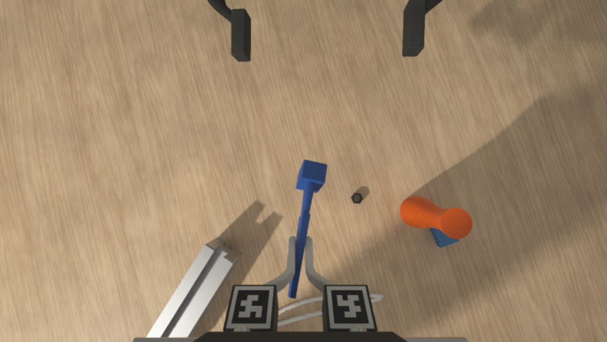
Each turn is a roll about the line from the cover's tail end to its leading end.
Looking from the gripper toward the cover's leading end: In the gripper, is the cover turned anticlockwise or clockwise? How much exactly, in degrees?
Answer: 9° clockwise
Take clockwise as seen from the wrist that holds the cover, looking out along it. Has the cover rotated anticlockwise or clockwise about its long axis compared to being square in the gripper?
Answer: Clockwise
